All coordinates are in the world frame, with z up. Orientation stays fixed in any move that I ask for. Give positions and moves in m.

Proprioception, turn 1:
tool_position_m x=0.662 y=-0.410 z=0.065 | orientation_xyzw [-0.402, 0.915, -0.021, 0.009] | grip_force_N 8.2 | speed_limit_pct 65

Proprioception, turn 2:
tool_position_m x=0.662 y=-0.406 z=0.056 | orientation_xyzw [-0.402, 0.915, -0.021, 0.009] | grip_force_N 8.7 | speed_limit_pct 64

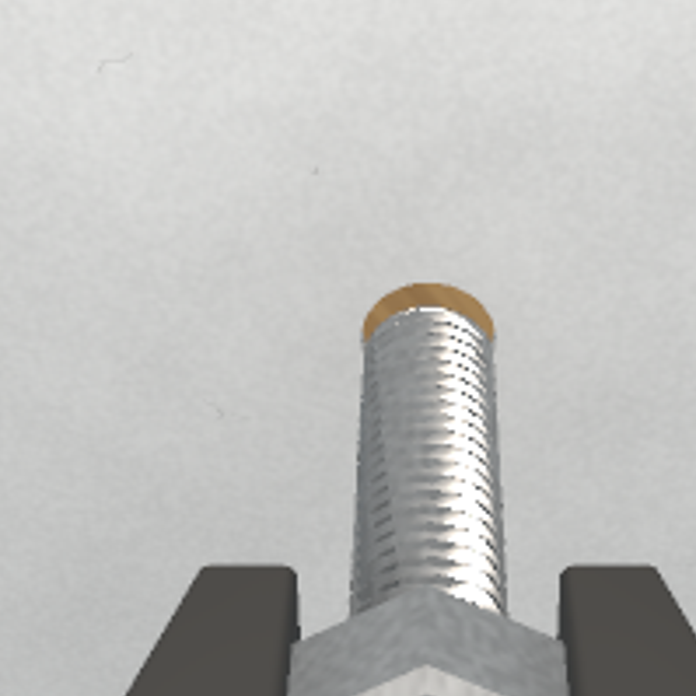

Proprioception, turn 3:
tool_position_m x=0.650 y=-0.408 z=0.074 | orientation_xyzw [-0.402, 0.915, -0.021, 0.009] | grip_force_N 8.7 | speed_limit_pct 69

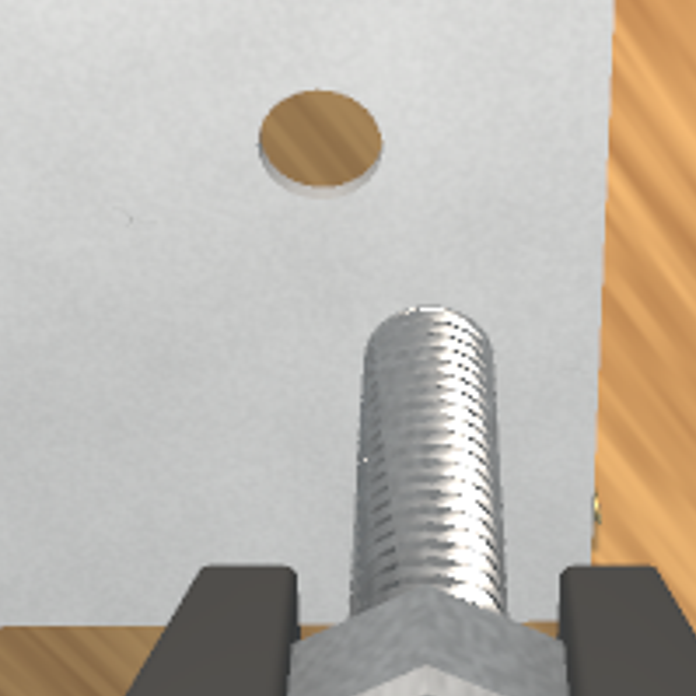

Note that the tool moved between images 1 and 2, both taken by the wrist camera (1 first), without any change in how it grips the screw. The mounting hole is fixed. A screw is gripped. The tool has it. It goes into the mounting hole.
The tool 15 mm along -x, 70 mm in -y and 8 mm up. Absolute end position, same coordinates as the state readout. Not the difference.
x=0.635 y=-0.478 z=0.082
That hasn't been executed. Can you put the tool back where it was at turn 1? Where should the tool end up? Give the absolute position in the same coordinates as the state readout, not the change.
x=0.662 y=-0.410 z=0.065
